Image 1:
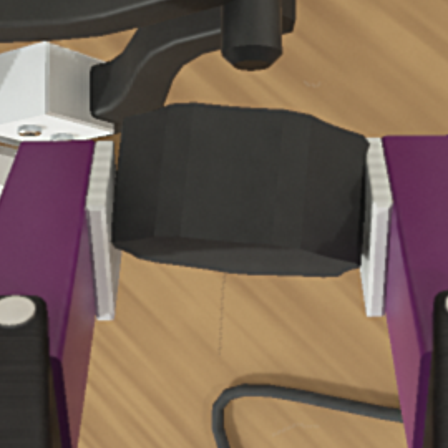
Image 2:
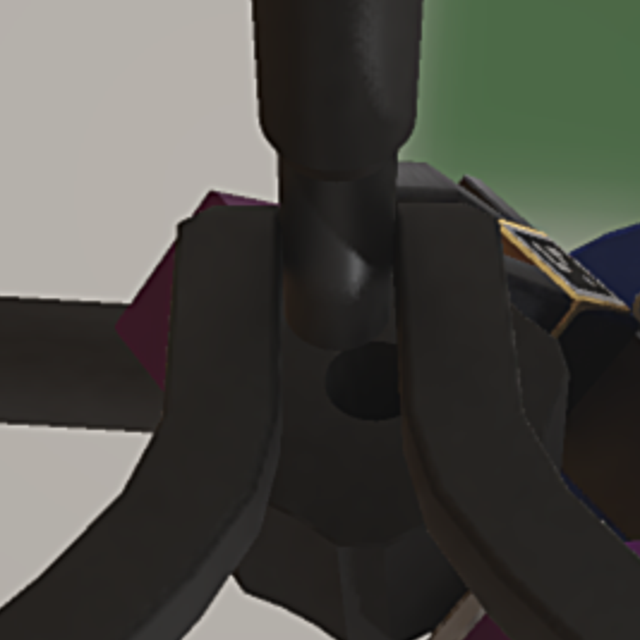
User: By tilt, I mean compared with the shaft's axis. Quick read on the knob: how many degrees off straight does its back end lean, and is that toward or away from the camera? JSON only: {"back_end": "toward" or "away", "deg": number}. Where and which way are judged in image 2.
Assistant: {"back_end": "toward", "deg": 5}
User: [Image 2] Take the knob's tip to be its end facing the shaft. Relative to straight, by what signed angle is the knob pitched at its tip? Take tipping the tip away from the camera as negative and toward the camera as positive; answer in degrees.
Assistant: -5°
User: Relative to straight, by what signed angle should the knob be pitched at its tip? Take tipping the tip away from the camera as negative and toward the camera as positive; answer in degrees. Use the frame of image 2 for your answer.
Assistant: +5°
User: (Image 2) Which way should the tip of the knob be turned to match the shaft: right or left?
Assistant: Right
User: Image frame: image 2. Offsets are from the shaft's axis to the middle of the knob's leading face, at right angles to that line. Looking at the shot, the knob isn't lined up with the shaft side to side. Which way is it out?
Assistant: Right
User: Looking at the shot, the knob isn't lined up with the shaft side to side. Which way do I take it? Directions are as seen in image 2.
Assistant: Left
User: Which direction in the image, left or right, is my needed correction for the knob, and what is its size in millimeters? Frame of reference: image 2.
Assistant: Left, 3.2 mm
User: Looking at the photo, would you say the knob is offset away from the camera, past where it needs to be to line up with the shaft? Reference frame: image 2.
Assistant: Yes
